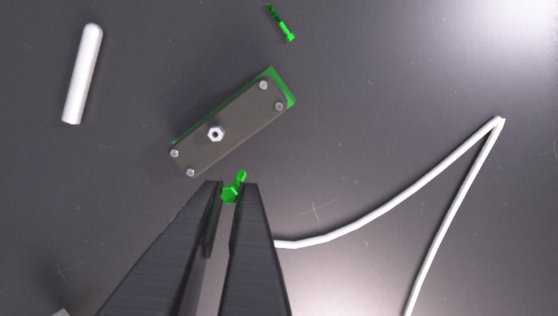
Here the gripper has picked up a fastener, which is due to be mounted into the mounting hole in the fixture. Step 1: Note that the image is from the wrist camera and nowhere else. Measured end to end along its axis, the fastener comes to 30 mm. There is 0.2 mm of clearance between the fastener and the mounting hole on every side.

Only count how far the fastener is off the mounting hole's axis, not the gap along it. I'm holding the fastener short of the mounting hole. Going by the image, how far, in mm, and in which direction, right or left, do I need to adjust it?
29 mm, left
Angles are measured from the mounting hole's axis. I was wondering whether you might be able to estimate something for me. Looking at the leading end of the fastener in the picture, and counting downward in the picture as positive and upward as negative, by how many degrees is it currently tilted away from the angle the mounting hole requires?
+3°
